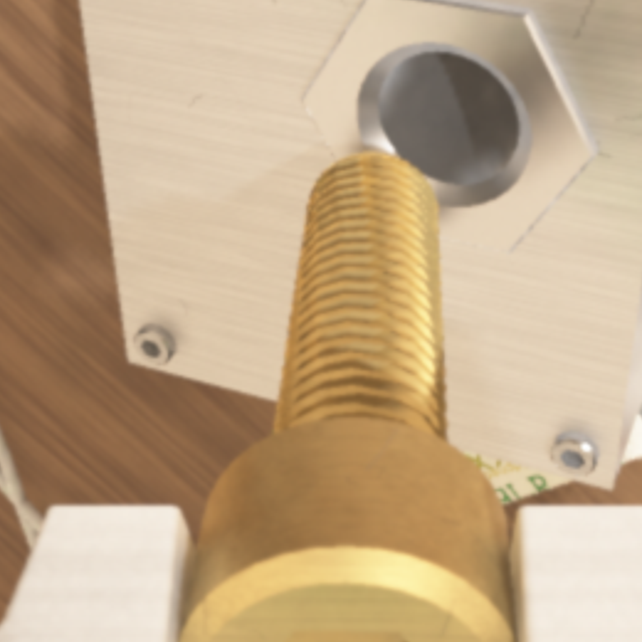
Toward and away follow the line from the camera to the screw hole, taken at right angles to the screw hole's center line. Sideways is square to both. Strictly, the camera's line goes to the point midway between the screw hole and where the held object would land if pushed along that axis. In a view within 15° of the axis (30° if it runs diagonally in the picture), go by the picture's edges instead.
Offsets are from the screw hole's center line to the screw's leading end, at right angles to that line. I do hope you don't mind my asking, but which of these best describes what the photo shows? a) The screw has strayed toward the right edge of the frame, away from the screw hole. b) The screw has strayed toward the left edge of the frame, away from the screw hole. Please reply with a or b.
b

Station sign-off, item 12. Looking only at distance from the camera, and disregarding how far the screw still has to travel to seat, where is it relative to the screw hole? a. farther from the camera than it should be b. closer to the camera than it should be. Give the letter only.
a

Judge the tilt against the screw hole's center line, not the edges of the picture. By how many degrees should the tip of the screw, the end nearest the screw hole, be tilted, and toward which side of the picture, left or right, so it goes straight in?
15° to the right

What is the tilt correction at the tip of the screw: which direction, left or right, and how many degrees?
Right, 15°

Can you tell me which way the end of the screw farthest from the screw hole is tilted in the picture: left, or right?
Right

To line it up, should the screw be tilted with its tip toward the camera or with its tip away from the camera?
Tilt it 15° with its tip toward the camera.
